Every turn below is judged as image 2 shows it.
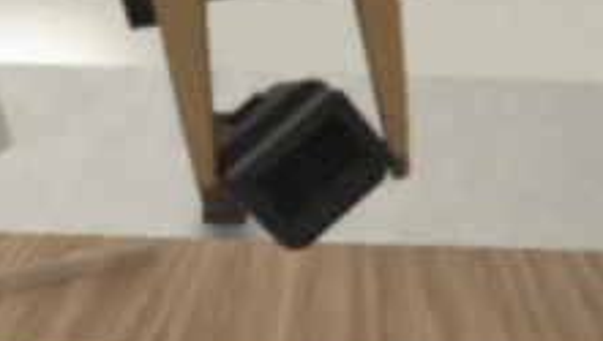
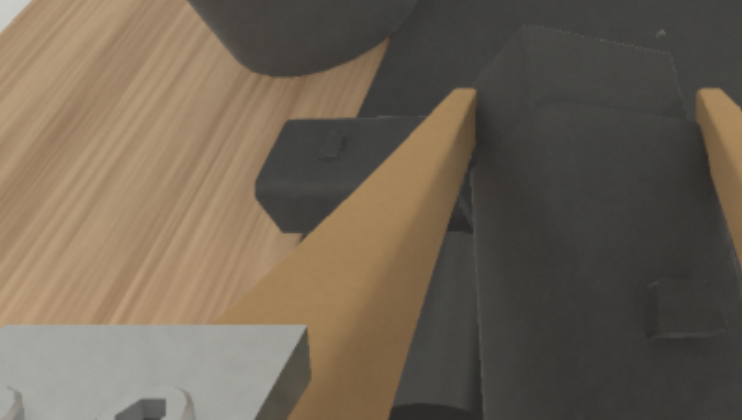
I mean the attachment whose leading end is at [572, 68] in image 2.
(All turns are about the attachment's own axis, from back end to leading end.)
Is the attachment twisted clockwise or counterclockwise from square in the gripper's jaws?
clockwise
